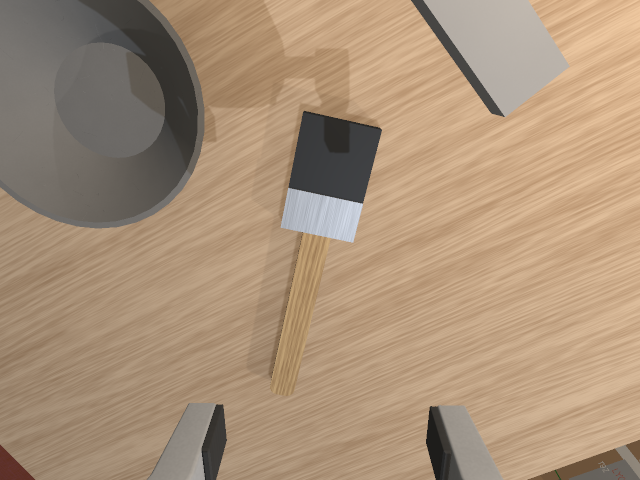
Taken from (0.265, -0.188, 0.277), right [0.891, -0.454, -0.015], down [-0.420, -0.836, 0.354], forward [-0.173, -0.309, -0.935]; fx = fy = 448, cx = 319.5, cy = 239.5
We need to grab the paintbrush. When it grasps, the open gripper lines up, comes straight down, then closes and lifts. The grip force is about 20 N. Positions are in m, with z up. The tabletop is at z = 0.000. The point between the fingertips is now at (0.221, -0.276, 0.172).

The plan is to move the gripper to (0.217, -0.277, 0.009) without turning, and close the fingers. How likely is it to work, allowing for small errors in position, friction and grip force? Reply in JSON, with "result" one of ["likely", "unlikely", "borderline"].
{"result": "borderline"}

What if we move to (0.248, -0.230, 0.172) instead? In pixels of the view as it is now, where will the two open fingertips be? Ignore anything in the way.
(223, 257) and (459, 258)

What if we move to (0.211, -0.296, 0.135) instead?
(250, 398) and (403, 400)

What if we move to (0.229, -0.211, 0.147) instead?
(154, 200) and (352, 200)

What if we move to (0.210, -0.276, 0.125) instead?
(228, 344) and (379, 346)

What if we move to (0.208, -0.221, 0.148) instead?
(116, 258) and (307, 259)

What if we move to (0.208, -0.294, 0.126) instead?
(246, 383) and (392, 385)

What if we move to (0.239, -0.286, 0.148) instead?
(301, 373) and (474, 374)

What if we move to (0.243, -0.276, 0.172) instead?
(292, 394) and (501, 396)
